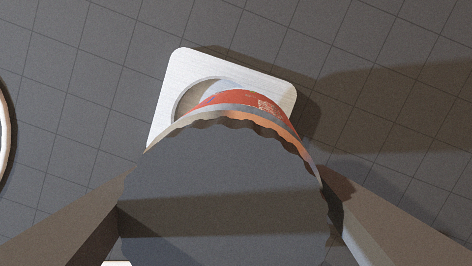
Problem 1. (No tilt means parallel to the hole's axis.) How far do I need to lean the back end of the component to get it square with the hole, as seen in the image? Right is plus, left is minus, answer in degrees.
3°
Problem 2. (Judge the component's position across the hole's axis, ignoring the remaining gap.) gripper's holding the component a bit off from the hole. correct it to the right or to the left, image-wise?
to the left
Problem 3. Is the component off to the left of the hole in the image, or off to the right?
It's off to the right.
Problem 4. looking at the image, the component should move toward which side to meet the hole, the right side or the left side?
the left side
